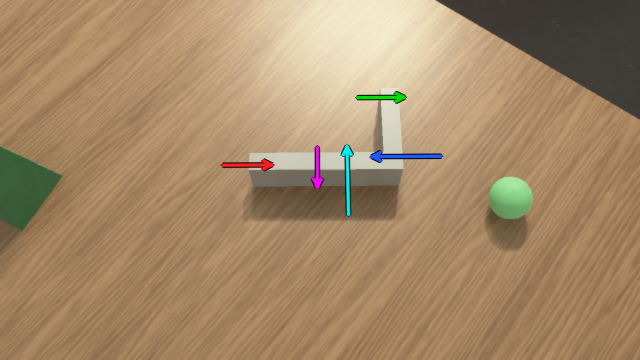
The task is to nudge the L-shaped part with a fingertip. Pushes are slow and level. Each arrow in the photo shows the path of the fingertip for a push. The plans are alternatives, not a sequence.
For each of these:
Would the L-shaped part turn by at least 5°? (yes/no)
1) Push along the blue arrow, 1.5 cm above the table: no
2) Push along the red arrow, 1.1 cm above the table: no
